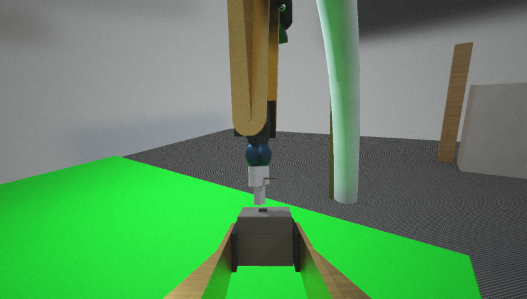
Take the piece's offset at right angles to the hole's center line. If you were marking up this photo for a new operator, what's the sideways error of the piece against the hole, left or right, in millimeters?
Left, 1.7 mm
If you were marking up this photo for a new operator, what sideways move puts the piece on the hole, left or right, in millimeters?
Right, 1.7 mm
